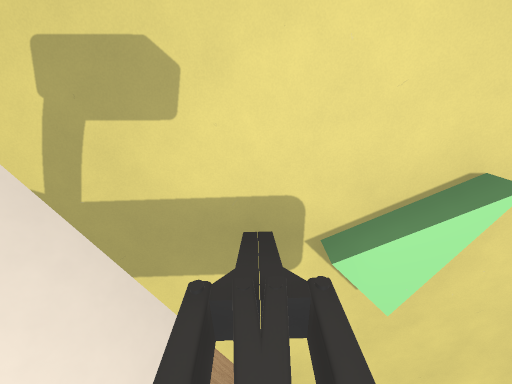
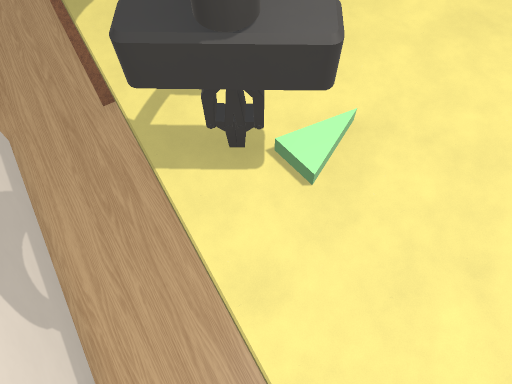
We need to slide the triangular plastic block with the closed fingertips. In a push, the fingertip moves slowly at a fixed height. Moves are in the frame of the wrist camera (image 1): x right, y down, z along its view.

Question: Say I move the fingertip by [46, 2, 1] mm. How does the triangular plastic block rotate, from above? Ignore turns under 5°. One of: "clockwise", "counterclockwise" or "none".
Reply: none
